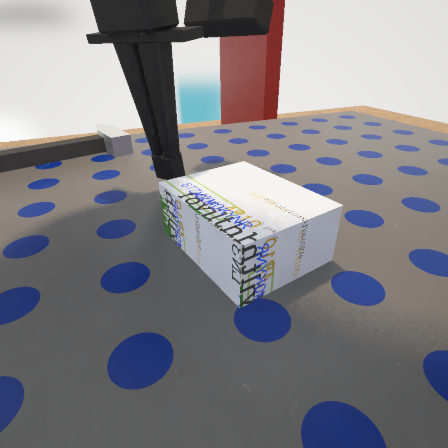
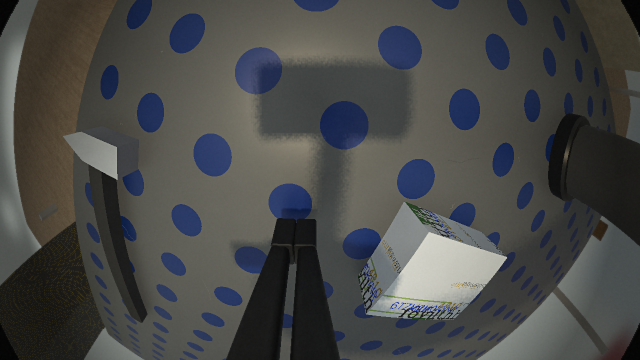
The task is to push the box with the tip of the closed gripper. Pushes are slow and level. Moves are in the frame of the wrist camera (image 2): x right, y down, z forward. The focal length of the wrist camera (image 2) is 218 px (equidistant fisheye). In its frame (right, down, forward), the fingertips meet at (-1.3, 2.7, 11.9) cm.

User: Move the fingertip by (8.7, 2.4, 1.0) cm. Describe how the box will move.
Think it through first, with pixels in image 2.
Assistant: The push goes from (296, 228) to (429, 255).
In image 2, it goes mostly right.
The center of mass is at (435, 270). Projected to the push's height, it's at (432, 266).
The push's line passes above the center of mass.
Pushing right, above the center of mass, turns it clockwise.
Answer: It slides, and turns clockwise by about 5° (seen from above).
